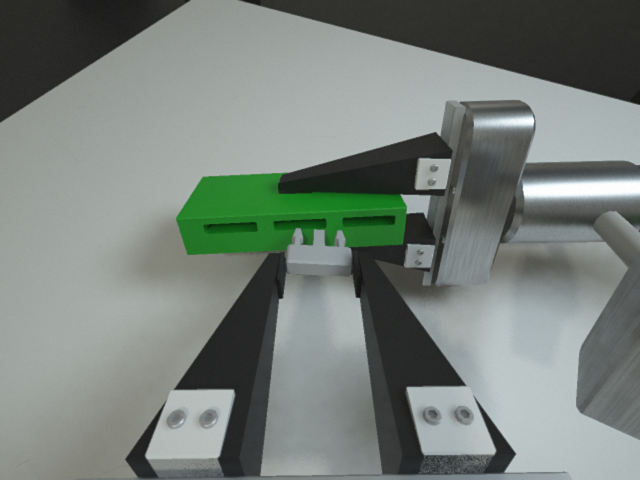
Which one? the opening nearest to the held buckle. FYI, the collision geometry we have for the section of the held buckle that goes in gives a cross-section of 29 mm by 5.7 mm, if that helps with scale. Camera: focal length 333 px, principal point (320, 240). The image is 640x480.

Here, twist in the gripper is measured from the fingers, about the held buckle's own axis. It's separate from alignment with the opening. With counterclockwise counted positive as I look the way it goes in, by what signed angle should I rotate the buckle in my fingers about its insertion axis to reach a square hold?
4°
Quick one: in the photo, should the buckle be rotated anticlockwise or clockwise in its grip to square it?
It should be rotated anticlockwise in its grip.
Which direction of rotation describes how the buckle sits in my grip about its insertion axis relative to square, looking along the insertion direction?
Clockwise
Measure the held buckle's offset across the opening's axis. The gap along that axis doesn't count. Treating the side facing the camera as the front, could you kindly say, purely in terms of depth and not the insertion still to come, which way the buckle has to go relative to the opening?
Toward the front
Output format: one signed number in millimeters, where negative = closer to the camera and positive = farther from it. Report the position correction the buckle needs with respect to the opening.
-4.6
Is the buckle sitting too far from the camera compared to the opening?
Yes
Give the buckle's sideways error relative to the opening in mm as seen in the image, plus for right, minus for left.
+10.4 mm
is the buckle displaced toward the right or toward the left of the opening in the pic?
toward the right
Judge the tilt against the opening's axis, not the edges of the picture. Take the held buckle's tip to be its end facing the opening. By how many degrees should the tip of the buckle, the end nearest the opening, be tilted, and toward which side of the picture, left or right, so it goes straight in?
2° to the left
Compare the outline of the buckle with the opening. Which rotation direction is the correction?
Counterclockwise
